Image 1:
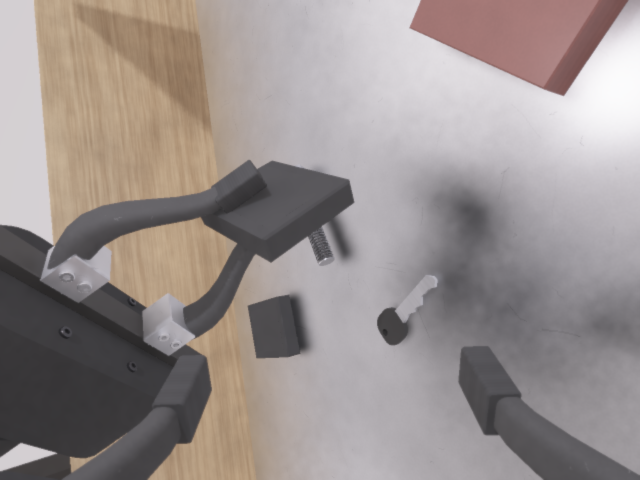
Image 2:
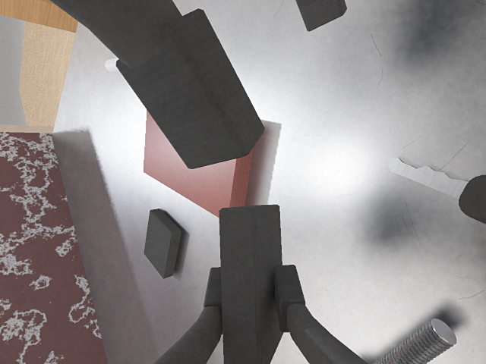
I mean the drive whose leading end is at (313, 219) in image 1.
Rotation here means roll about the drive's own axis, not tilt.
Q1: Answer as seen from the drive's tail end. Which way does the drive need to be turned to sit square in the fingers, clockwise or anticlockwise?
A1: Clockwise
